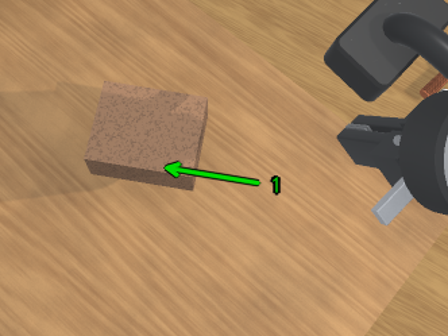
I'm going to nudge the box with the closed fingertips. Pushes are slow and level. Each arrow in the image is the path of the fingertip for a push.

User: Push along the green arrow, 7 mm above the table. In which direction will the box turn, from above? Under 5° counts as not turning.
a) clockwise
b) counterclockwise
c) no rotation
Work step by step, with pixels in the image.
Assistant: The push goes from (257, 182) to (167, 167).
In the image, it goes mostly left.
The center of mass is at (148, 136). Projected to the push's height, it's at (150, 141).
The push's line passes below the center of mass.
Pushing left, below the center of mass, turns it clockwise.
Answer: a
